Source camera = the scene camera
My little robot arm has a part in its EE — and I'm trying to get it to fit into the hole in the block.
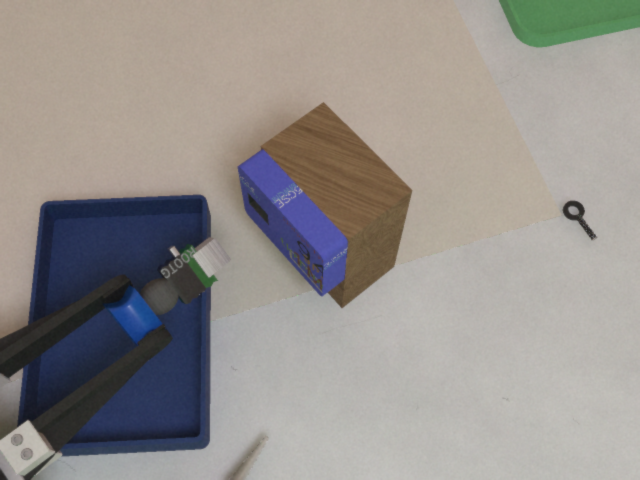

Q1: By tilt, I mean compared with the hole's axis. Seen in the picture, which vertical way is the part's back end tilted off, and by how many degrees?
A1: Down, 2°

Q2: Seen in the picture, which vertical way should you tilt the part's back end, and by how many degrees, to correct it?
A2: Up, 2°

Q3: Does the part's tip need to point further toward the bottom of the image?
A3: Yes

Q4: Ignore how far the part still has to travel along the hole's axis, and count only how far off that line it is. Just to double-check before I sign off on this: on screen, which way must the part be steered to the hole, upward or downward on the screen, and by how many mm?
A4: Upward, 5 mm

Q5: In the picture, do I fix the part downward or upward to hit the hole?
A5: Fix it upward in the picture.
